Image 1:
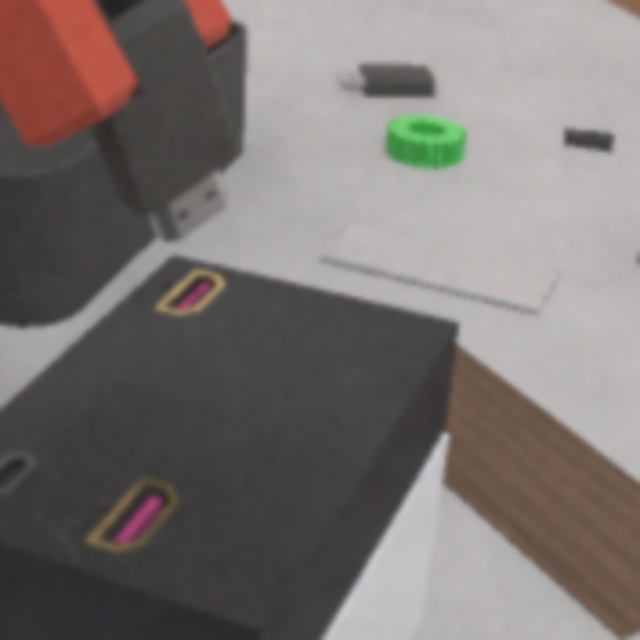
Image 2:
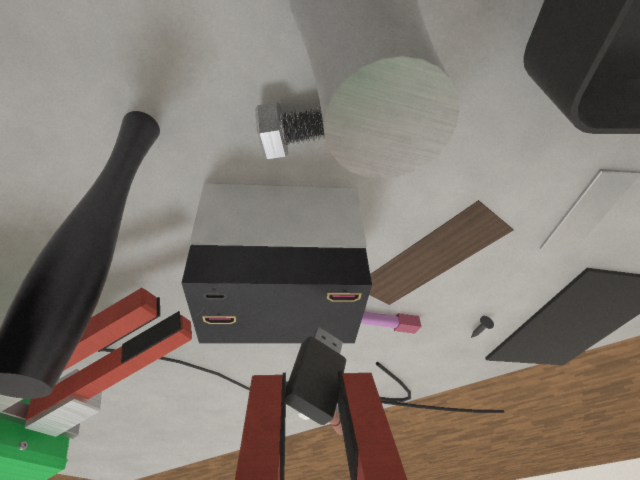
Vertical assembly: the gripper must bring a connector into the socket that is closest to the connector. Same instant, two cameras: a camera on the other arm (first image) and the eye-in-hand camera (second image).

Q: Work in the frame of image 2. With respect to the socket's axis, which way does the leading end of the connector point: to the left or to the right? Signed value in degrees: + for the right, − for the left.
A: 15
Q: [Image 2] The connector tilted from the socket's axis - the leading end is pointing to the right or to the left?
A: right
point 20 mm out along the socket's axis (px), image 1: (195, 193)
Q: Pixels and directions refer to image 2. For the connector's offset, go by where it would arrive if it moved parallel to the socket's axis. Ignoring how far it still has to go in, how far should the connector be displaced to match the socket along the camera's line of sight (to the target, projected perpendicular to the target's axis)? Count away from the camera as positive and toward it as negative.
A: -3.0 mm
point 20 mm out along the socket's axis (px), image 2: (347, 333)
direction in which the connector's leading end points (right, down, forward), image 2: [0.23, -0.55, 0.80]
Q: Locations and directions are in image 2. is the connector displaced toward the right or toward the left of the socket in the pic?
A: toward the left
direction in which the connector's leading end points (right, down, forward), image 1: [0.28, 0.72, 0.64]
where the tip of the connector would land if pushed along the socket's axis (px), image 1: (194, 318)
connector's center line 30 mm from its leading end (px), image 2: (312, 391)
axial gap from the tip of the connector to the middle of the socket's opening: 19.2 mm
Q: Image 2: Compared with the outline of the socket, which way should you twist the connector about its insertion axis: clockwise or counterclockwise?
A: Twist it counterclockwise.
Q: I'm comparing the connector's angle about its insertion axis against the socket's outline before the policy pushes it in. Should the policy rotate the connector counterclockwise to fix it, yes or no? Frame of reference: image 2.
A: Yes.
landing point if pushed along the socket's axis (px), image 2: (326, 302)
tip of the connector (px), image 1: (196, 220)
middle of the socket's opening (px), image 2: (343, 297)
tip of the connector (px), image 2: (328, 336)
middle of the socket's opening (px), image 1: (193, 293)
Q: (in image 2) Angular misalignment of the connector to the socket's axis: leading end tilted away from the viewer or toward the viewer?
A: away
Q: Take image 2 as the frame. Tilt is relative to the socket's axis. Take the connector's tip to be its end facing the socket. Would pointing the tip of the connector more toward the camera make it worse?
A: No
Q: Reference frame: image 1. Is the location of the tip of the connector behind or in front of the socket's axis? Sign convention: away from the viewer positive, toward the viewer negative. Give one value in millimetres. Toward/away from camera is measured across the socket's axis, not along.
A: -9.5
